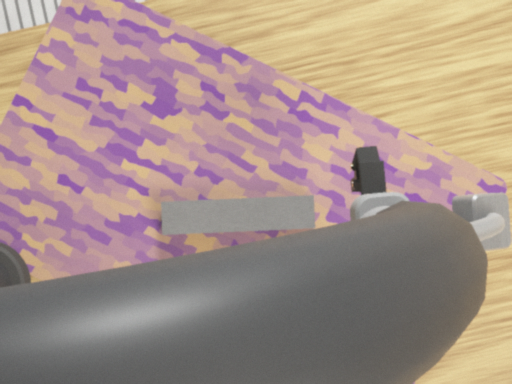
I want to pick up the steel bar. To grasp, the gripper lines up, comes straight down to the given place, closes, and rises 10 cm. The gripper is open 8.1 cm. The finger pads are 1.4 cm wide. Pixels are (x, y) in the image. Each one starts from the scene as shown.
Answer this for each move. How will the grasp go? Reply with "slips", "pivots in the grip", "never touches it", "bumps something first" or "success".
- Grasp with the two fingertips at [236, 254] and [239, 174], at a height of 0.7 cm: success
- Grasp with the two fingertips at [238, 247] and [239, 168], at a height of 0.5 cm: success
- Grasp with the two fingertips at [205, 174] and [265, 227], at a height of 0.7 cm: bumps something first
